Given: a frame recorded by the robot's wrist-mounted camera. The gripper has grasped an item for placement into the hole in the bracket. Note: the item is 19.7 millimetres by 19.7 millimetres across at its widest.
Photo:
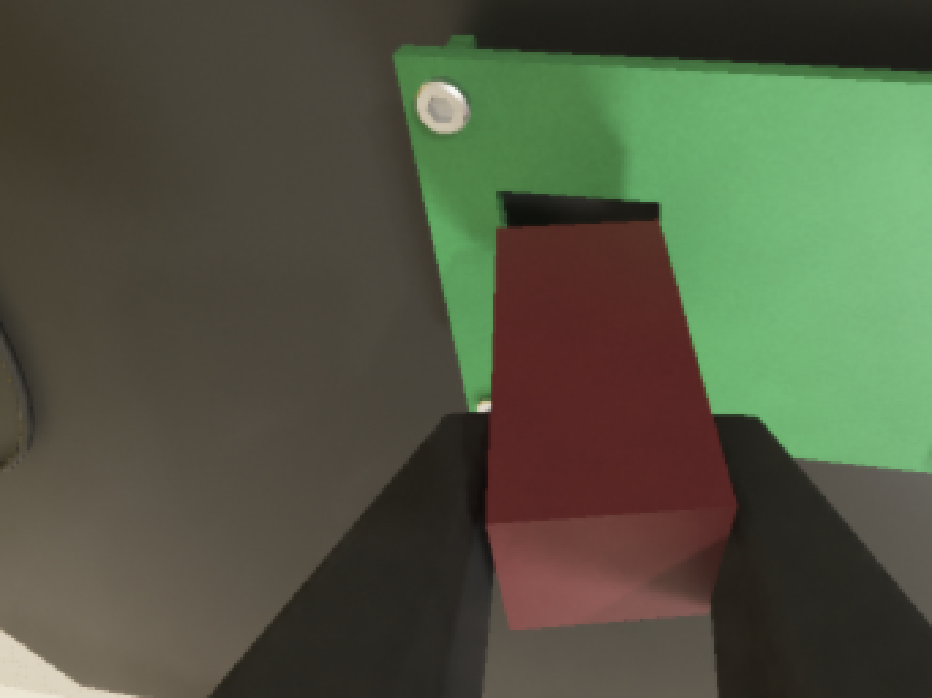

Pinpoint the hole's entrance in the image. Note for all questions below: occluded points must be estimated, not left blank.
(579, 263)

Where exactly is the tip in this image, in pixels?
(580, 287)

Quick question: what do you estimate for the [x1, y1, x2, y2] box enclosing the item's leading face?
[496, 219, 659, 346]

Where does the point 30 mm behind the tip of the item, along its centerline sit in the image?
(600, 481)

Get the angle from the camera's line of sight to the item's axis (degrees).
39.5°

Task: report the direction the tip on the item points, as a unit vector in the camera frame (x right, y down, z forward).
[-0.08, -0.70, 0.71]

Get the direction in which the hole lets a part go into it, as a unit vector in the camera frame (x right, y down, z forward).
[0.15, -0.70, 0.69]

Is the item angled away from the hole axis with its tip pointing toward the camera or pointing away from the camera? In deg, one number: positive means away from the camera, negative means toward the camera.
3.3

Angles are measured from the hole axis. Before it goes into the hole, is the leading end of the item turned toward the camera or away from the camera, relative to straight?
away

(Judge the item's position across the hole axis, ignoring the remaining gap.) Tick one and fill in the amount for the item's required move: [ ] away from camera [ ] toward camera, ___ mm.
Away from camera, 4.2 mm

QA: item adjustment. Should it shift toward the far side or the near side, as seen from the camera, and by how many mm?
Far side, 4.2 mm

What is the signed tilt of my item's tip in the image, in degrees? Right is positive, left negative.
-12.6°

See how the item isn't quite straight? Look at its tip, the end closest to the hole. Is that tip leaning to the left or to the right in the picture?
Left
